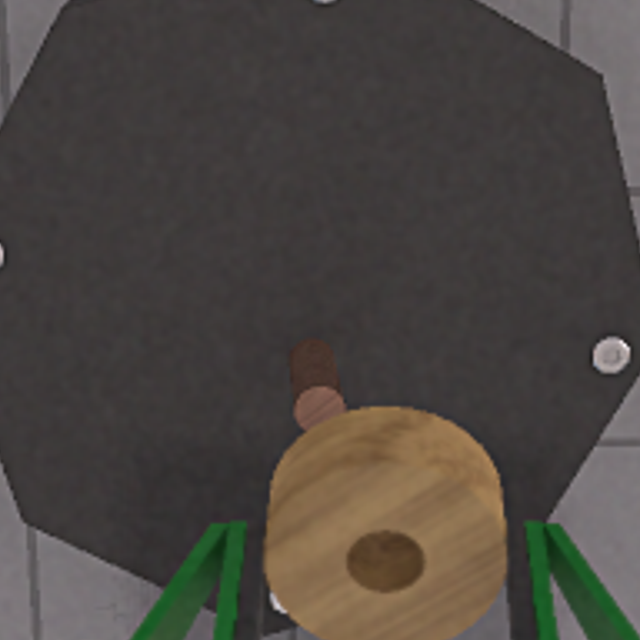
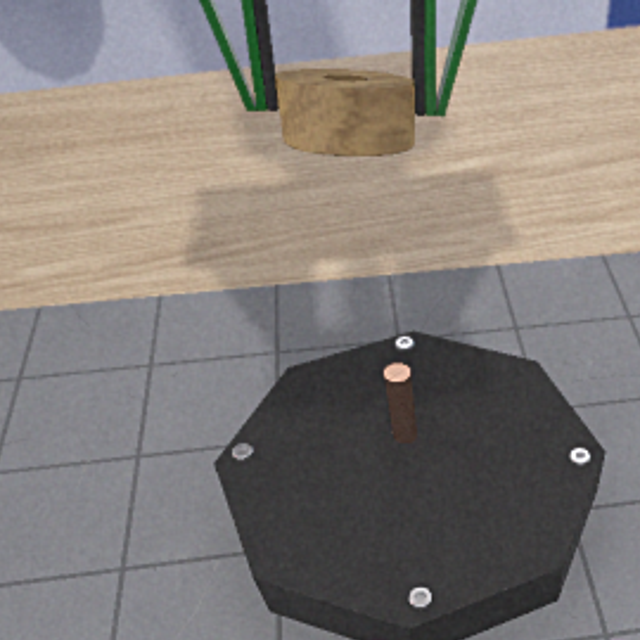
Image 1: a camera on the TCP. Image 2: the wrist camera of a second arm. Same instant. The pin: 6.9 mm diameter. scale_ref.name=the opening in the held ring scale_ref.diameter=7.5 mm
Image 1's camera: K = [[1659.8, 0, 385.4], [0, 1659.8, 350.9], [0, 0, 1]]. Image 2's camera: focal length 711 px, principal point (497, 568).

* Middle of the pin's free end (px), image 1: (320, 410)
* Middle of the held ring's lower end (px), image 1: (385, 500)
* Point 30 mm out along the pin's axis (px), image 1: (333, 494)
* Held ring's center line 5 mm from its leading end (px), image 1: (385, 532)
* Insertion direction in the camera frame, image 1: [-0.09, -0.30, 0.95]
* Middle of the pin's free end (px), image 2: (397, 372)
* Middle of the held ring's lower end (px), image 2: (350, 142)
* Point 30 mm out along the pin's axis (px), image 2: (383, 267)
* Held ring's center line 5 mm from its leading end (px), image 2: (347, 109)
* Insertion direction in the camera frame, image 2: [-0.01, 0.55, 0.83]
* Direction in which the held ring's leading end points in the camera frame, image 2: [-0.06, 0.76, 0.65]
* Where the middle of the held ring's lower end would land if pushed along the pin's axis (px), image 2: (389, 407)
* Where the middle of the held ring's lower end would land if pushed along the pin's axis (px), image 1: (342, 321)

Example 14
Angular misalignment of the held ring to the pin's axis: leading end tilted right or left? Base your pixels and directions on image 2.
Left

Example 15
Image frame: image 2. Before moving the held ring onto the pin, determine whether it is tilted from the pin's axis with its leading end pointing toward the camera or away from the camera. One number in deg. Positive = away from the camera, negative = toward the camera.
-15.0

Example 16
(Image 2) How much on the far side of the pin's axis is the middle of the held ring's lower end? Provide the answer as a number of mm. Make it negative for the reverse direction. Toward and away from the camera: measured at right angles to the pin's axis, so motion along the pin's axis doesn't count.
-12.6

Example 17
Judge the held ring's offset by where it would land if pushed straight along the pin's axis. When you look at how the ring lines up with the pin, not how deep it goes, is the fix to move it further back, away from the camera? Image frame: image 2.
Yes

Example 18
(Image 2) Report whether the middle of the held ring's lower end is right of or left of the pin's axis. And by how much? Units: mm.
Left, 3.1 mm

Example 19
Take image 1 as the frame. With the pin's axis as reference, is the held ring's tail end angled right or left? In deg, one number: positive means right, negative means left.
-7.7

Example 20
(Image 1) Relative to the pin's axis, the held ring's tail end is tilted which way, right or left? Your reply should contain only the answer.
Left
